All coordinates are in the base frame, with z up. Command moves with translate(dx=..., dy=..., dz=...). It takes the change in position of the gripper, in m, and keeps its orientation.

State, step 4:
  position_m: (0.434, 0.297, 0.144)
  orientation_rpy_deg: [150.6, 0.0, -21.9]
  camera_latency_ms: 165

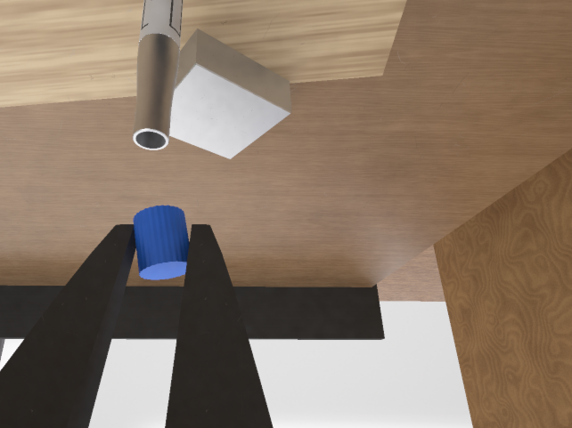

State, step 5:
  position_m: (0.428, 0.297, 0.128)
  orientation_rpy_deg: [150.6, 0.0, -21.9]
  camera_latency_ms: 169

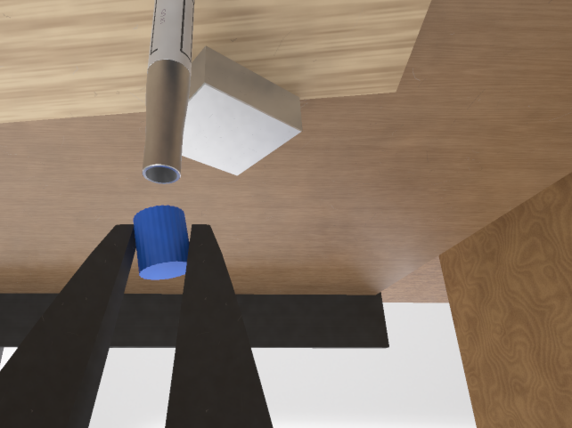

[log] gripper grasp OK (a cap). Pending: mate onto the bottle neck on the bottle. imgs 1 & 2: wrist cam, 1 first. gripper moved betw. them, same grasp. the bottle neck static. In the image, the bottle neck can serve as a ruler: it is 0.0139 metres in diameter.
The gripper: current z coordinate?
0.128
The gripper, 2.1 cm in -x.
translate(dx=-0.021, dy=0.000, dz=0.000)
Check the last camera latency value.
169 ms
